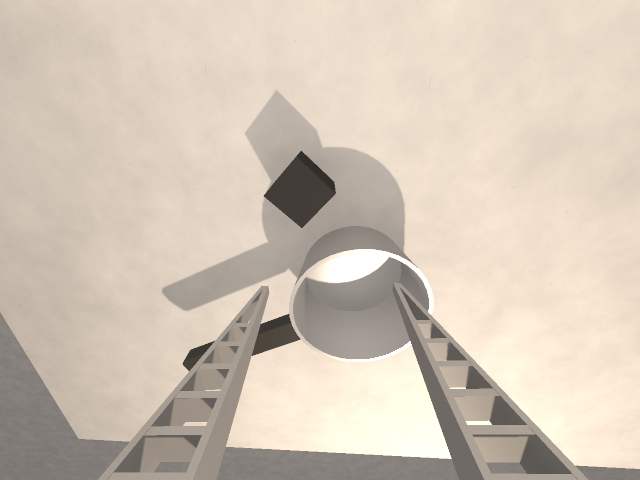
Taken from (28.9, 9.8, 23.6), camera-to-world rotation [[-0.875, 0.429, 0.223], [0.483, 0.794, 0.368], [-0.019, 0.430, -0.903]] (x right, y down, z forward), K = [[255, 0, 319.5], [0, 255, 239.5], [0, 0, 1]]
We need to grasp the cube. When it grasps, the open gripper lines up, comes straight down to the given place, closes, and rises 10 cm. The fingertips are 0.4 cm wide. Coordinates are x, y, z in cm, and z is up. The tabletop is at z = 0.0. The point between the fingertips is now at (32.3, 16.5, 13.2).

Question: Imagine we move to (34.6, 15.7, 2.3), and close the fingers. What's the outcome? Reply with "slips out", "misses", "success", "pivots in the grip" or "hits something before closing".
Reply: slips out
